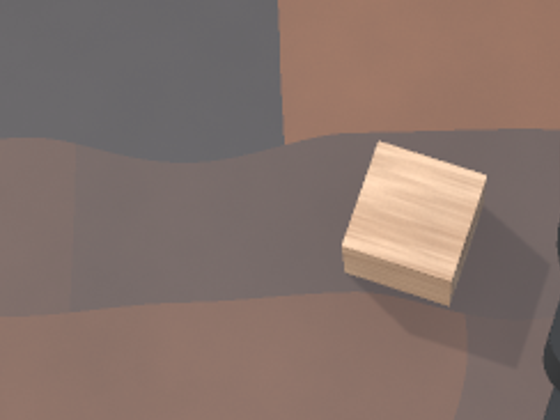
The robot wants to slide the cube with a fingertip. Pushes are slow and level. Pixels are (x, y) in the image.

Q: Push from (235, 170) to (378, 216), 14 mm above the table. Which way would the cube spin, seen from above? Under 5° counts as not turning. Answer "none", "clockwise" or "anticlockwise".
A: none
